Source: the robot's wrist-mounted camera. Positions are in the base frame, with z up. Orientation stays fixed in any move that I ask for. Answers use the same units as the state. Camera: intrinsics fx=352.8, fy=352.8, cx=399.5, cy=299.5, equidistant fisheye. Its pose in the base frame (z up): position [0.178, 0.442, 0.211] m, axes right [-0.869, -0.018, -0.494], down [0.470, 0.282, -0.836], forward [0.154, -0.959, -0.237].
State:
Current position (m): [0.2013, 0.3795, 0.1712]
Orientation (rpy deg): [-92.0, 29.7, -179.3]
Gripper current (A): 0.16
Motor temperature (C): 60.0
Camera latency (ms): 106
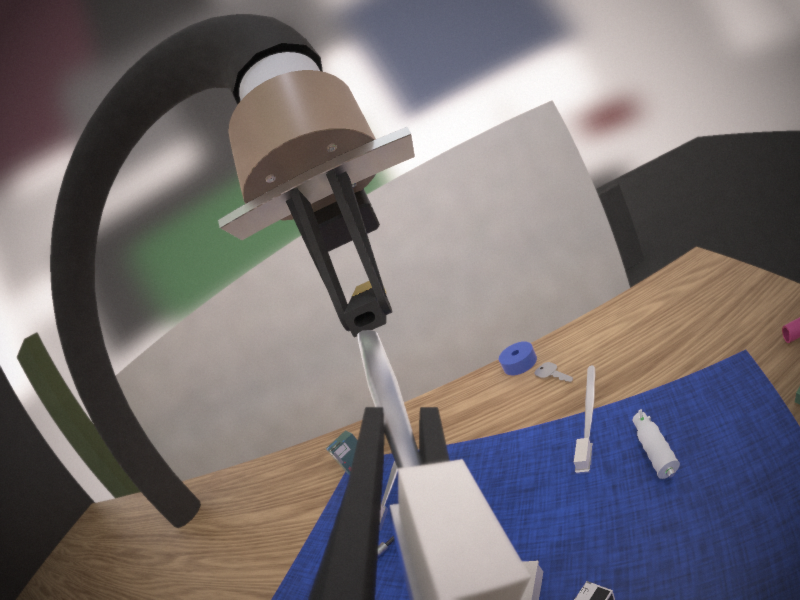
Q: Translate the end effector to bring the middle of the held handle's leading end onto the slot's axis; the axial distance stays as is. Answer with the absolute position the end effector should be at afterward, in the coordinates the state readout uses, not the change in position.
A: [0.2024, 0.3795, 0.1730]
